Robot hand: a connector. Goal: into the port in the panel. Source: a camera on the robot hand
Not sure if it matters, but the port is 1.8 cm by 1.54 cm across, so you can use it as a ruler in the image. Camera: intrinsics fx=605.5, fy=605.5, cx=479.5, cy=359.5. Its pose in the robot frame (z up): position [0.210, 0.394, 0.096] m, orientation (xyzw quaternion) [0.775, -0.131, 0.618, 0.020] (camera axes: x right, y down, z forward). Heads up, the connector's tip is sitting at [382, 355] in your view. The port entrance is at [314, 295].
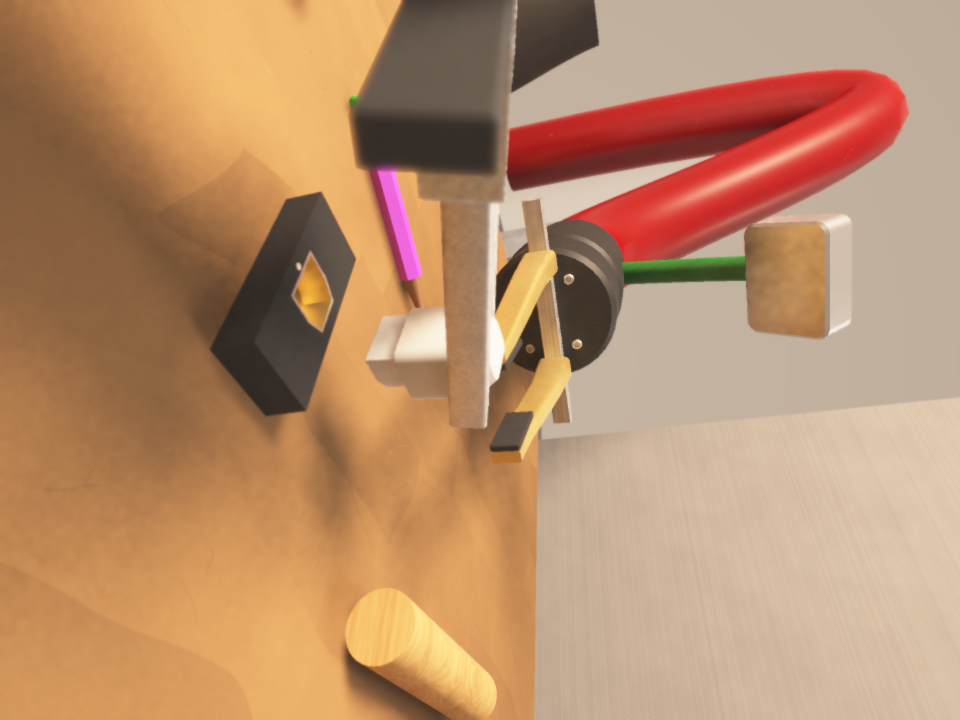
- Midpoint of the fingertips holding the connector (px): [473, 372]
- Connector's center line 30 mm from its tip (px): [479, 350]
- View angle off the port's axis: 62°
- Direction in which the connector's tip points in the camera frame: [-0.95, 0.04, 0.30]
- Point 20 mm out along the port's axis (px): [379, 283]
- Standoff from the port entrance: 14.1 mm
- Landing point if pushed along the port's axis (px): [339, 361]

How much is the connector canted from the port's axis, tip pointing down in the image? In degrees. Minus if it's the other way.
-5

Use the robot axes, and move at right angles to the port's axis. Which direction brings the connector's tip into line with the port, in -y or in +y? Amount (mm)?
+y, 21.0 mm

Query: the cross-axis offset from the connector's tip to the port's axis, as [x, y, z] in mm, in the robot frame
[-5.6, 21.0, 0.0]

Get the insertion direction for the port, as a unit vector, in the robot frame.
[0.00, 0.00, -1.00]

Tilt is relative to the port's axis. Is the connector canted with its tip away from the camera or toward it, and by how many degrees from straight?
Tip away from the camera, 5°

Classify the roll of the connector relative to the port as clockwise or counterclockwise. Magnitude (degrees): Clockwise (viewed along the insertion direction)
0°

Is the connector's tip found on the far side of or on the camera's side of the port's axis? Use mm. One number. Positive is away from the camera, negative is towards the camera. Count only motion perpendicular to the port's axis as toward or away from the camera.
+7.9

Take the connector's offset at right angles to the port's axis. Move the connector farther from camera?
No
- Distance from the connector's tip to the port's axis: 21.8 mm
